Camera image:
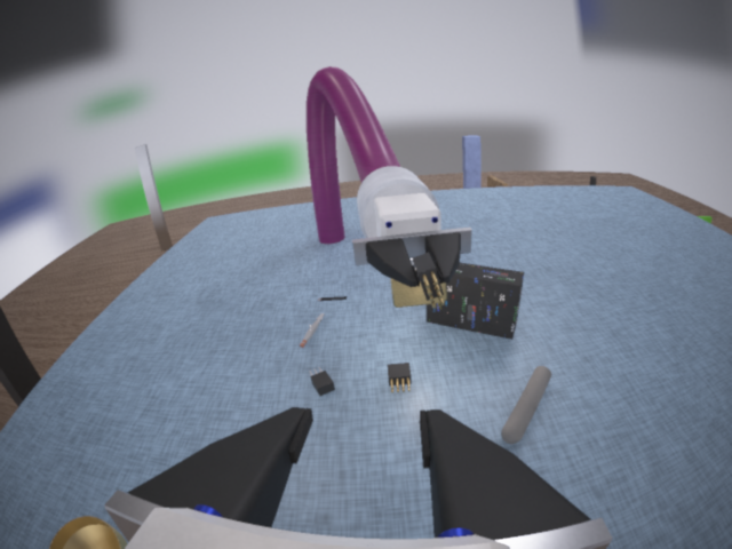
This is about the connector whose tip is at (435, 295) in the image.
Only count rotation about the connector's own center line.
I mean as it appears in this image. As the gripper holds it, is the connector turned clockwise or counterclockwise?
Counterclockwise

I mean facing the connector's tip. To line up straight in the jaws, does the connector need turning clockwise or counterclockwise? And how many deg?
Clockwise, 15 deg

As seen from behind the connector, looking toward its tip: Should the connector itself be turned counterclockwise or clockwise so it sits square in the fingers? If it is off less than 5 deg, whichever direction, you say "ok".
Counterclockwise

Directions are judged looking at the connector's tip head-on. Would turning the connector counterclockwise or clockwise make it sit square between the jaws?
Clockwise
